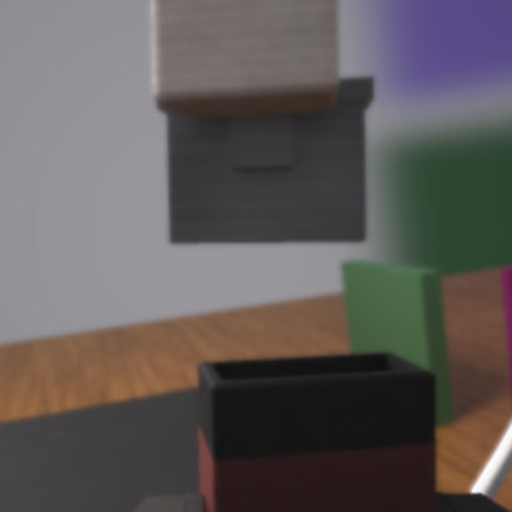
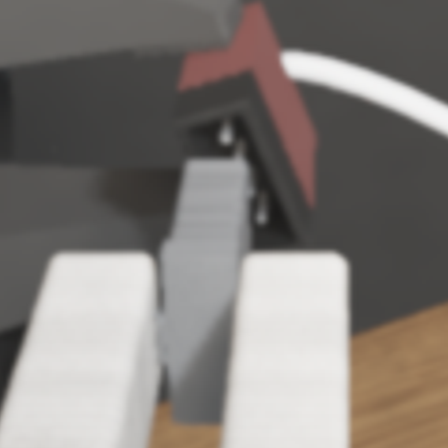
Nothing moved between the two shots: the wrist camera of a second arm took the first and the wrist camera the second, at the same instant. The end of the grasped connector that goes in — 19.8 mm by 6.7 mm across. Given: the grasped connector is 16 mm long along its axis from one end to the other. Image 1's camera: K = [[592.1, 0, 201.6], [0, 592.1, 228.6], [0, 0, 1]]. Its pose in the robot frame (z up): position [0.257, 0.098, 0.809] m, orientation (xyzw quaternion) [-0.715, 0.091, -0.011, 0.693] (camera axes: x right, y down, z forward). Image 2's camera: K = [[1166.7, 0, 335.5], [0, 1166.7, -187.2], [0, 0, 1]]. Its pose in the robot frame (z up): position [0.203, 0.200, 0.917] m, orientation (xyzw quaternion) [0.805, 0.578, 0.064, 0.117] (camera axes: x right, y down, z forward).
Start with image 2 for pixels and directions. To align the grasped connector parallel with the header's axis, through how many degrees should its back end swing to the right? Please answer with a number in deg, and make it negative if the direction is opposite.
0.4
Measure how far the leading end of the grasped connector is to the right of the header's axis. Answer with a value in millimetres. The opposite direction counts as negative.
-2.1
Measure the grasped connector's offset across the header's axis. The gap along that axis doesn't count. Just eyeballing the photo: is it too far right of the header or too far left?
It's too far left.
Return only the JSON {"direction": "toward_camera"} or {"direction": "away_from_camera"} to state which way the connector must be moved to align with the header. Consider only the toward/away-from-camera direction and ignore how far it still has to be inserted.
{"direction": "away_from_camera"}
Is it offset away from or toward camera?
Toward
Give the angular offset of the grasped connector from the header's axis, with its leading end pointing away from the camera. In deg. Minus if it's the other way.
-0.2
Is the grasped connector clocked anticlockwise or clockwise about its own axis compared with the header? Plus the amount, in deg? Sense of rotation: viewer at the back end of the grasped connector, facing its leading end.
19.0° clockwise
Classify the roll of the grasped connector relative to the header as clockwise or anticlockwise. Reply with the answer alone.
clockwise
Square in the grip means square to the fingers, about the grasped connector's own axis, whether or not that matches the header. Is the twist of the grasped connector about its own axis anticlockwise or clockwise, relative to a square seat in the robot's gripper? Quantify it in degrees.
0.0°
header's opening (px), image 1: (310,366)
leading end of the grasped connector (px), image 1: (266,241)
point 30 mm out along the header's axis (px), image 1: (306,82)
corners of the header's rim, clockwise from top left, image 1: (210,363), (385,353), (418,369), (222,381)
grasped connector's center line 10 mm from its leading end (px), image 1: (265,145)
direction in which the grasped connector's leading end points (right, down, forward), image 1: [0.02, 1.00, 0.03]
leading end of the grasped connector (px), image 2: (219,233)
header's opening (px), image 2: (243,187)
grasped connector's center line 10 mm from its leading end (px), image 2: (209,299)
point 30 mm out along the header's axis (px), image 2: (220,383)
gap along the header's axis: 13.4 mm
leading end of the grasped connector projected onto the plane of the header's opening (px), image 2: (229,158)
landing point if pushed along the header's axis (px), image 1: (268,368)
